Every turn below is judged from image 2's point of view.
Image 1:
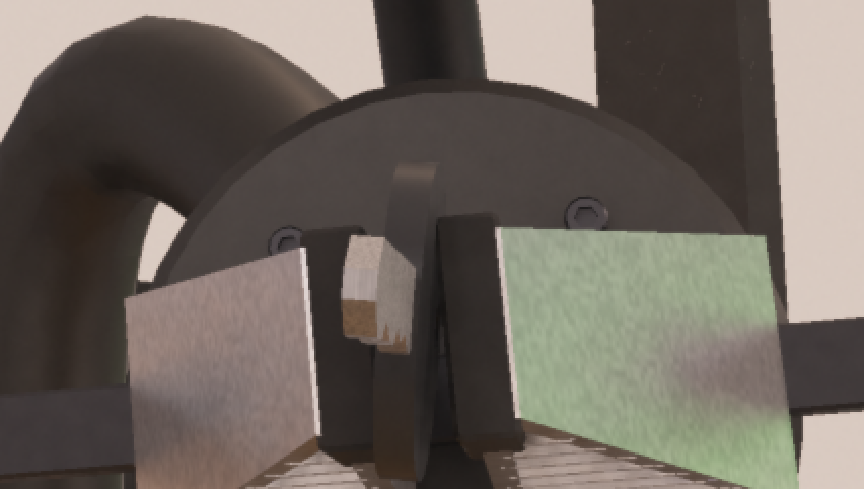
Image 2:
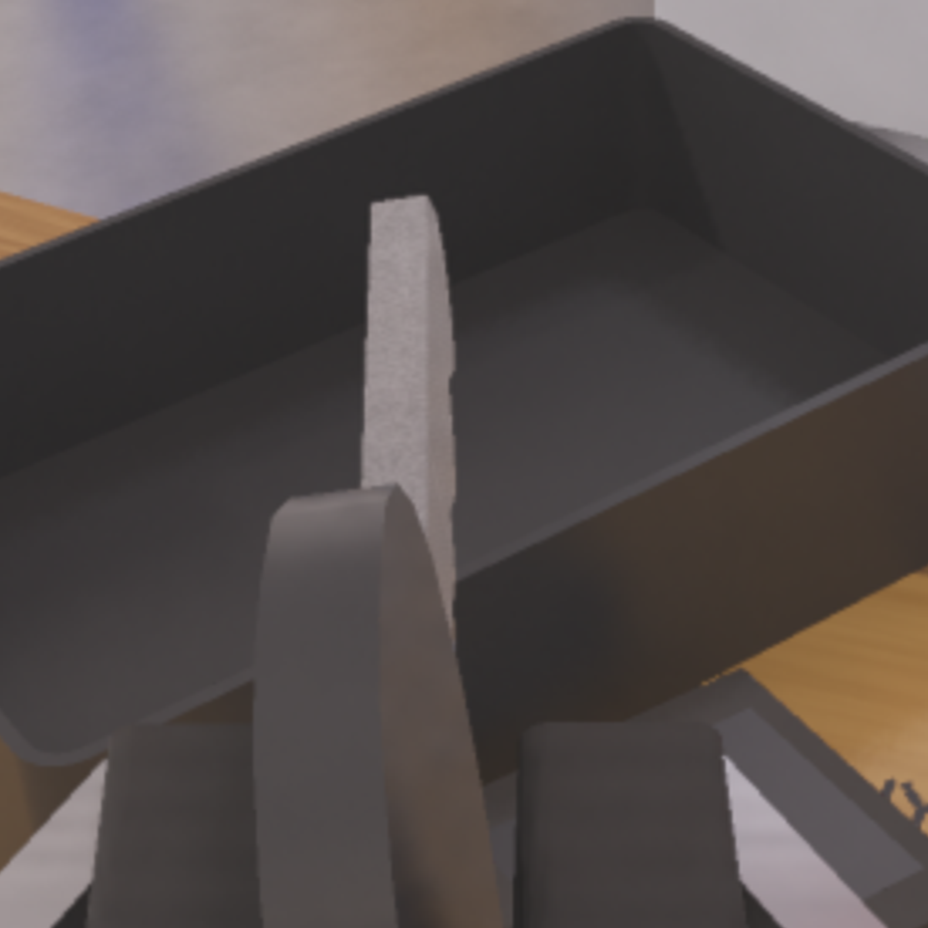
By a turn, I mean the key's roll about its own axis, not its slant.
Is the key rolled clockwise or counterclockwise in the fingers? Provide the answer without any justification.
counterclockwise
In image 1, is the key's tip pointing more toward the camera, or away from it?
toward
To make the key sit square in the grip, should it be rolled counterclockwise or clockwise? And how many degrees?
clockwise, 10 degrees
